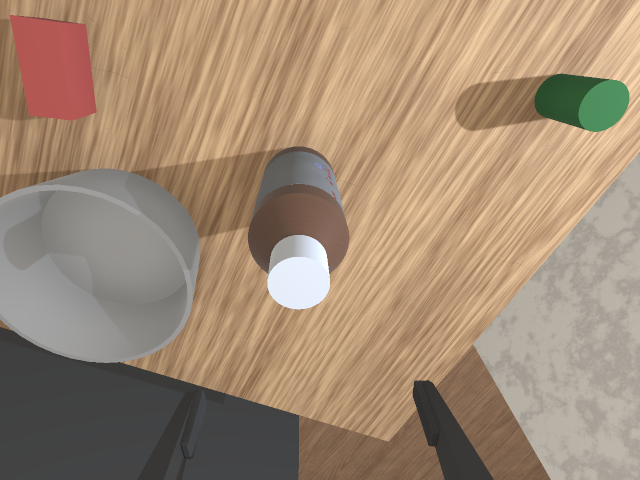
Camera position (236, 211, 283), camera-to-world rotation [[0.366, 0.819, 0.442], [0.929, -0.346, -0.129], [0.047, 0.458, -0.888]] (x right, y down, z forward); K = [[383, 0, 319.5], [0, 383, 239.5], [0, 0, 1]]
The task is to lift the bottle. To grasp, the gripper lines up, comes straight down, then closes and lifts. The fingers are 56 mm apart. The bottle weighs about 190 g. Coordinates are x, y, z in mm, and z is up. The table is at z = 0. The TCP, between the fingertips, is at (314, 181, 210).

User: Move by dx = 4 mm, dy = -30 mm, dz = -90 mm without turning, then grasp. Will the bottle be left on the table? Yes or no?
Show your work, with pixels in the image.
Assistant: Open fingertips: (194, 269) and (308, 265)
Their height above the table: 120 mm
Way in: a finger hits the bottle at (313, 292).
Answer: Yes
